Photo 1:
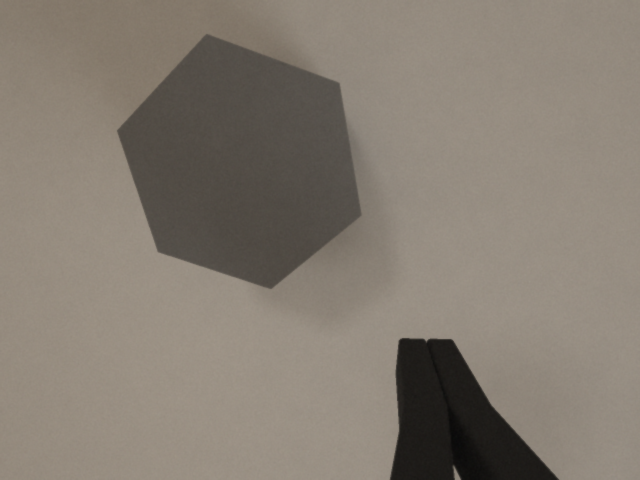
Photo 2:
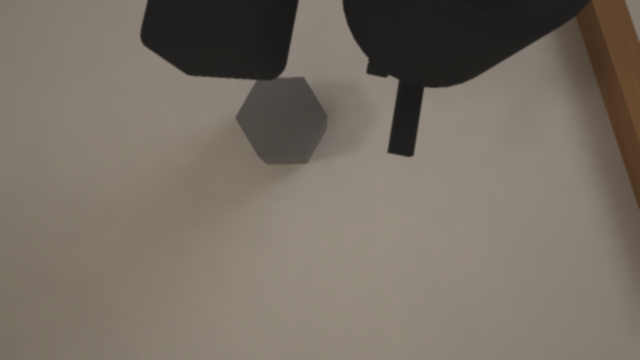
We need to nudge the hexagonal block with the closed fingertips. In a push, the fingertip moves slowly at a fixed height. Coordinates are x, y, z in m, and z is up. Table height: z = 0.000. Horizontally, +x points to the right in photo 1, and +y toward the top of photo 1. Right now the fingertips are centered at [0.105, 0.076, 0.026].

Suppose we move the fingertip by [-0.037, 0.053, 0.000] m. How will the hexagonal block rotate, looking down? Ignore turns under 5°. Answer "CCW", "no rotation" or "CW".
CCW

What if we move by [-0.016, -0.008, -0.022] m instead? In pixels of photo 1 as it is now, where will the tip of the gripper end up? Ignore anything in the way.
[355, 335]
